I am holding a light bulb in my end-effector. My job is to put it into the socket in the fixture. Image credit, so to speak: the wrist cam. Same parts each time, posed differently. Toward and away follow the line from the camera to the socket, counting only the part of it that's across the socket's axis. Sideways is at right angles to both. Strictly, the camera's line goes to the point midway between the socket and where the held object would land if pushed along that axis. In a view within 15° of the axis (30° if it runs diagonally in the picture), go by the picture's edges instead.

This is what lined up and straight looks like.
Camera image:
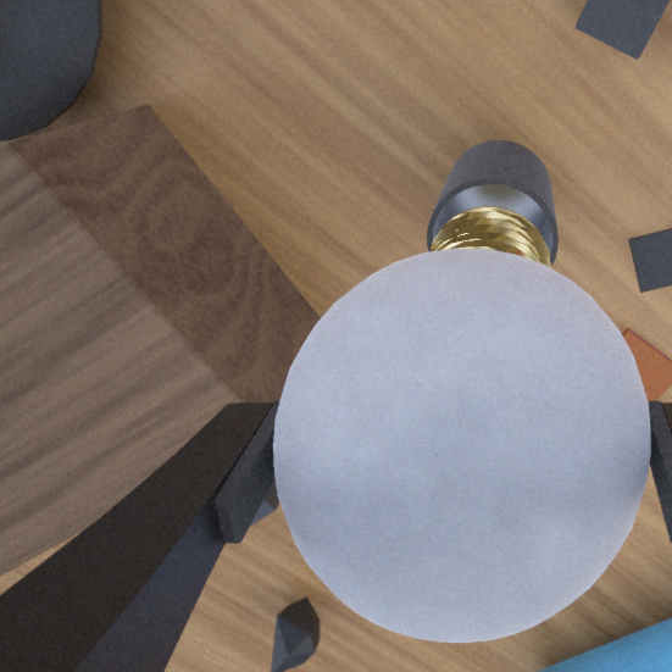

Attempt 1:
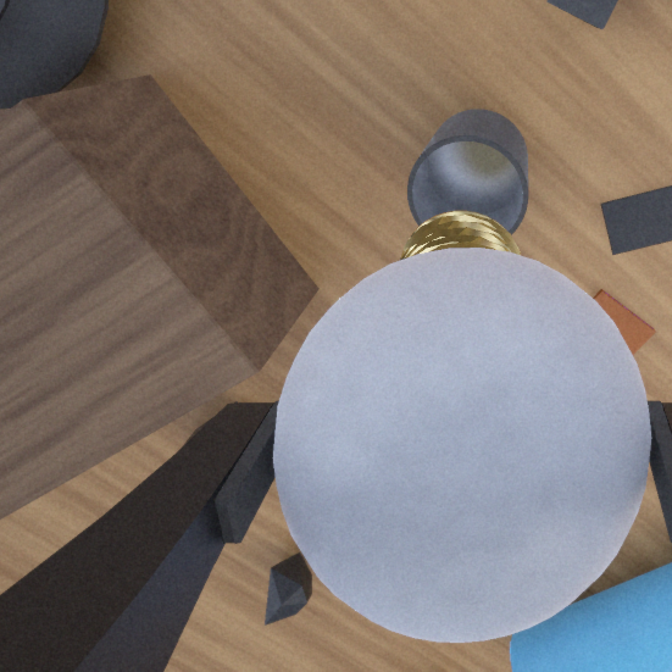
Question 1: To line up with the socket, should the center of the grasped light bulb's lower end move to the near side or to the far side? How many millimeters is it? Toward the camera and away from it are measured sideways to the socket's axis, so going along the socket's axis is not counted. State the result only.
near side, 6.8 mm

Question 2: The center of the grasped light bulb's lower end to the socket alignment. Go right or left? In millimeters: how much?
left, 2.6 mm
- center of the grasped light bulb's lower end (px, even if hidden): (460, 265)
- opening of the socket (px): (467, 195)

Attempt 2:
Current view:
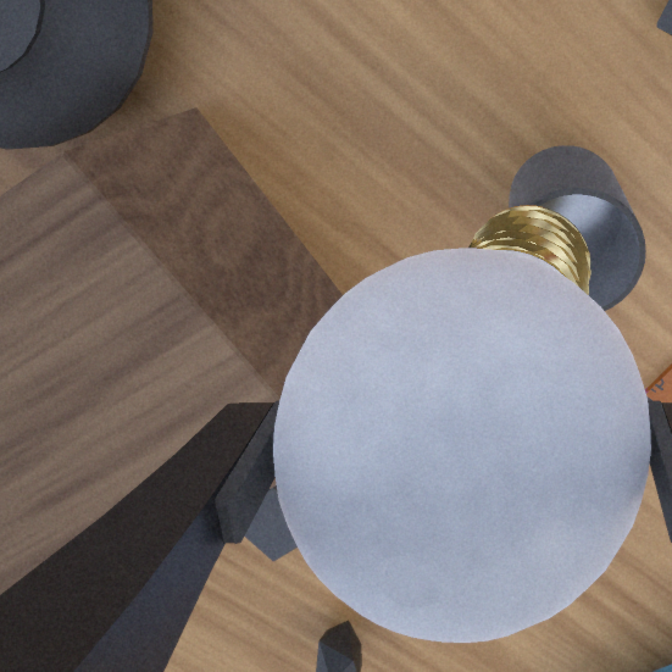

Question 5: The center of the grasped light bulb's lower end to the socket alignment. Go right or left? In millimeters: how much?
right, 9.4 mm
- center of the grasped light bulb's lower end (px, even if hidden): (531, 260)
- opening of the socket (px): (575, 256)

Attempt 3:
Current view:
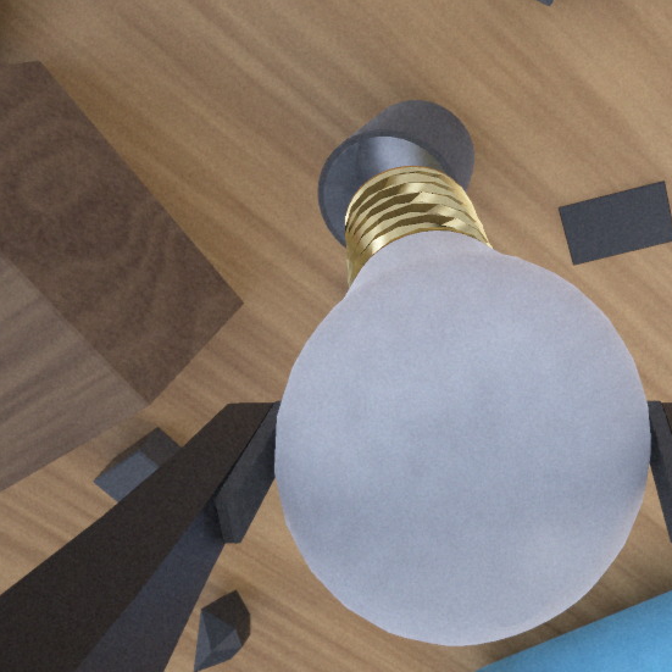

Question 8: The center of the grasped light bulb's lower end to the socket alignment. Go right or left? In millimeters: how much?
left, 5.6 mm
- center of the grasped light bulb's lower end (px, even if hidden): (409, 220)
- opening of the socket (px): (388, 200)

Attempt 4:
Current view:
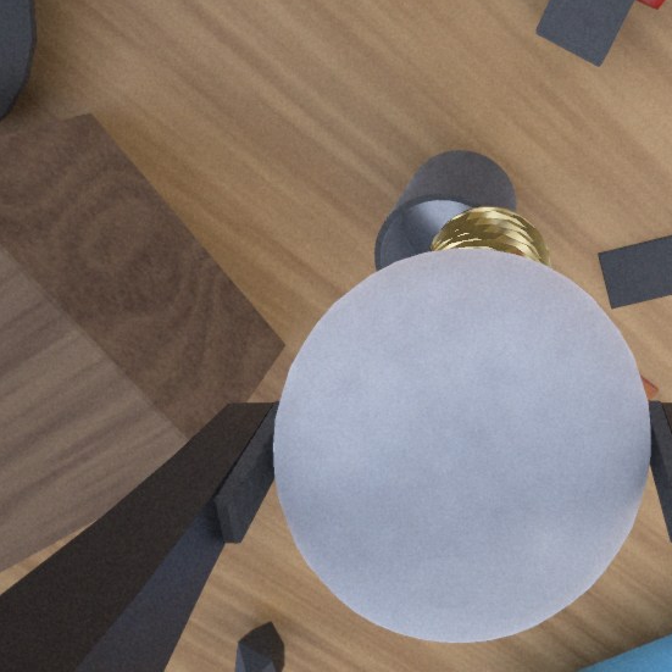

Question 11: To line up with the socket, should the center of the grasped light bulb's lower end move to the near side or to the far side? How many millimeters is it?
far side, 3.1 mm

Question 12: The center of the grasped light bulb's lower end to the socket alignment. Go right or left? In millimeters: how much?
left, 9.5 mm
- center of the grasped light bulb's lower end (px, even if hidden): (489, 261)
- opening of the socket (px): (444, 260)

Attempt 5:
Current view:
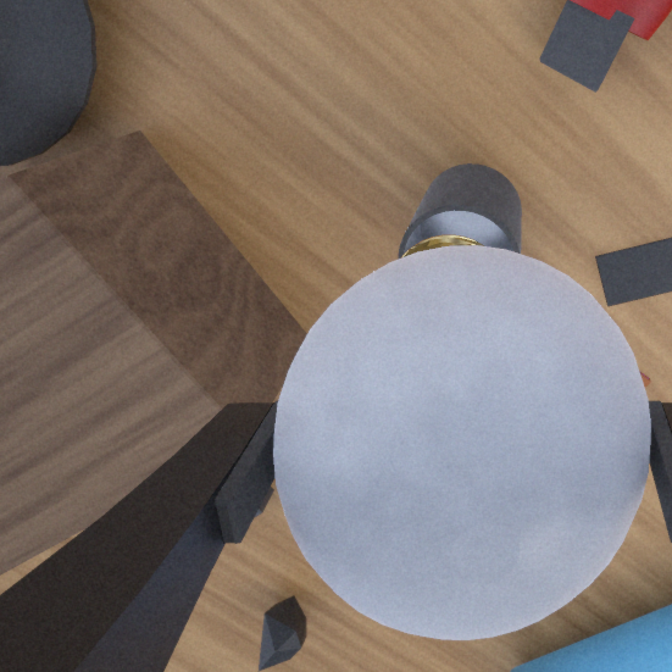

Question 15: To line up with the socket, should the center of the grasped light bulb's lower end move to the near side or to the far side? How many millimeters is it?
far side, 2.3 mm

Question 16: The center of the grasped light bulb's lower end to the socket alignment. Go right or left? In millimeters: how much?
right, 0.9 mm
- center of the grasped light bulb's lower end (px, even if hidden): (448, 290)
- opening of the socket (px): (459, 263)

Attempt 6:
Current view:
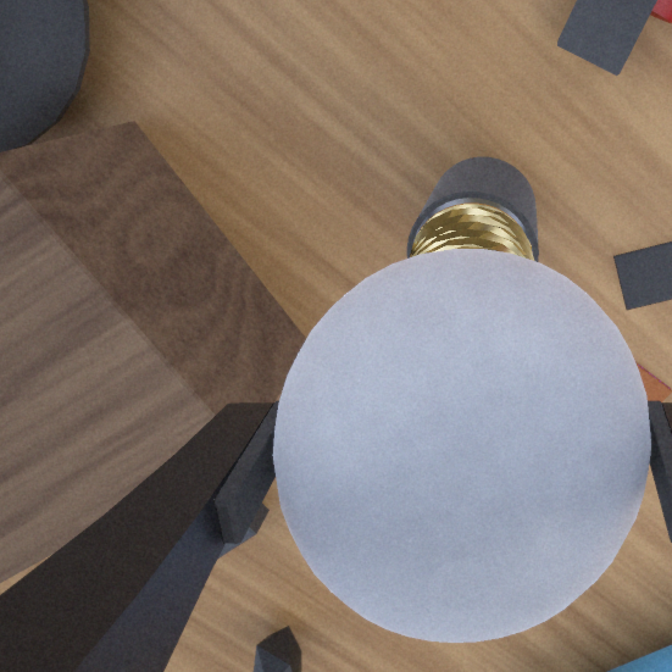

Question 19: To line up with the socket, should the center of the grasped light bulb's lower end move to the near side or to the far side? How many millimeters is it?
far side, 3.3 mm
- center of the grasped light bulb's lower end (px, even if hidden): (471, 258)
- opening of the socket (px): (472, 255)

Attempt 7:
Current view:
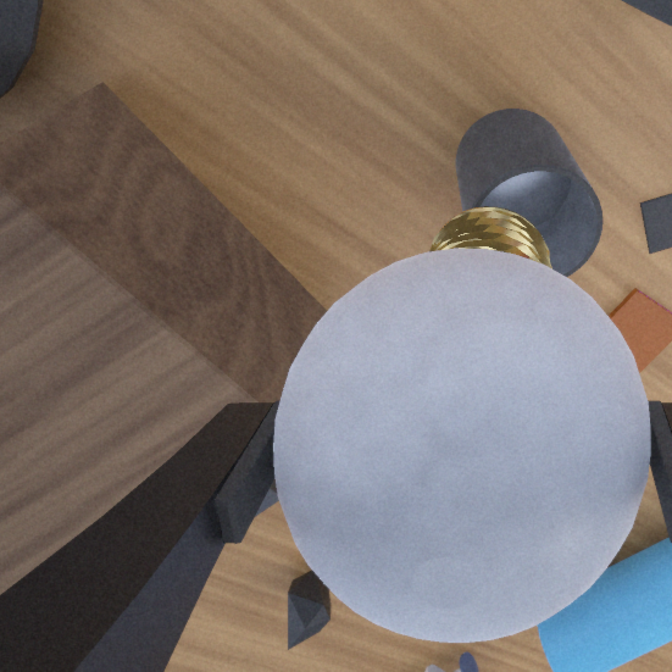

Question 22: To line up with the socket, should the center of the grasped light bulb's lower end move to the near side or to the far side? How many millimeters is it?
near side, 1.5 mm

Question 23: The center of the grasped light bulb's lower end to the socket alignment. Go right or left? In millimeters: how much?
right, 11.4 mm
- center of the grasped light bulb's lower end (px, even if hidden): (489, 261)
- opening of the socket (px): (536, 229)
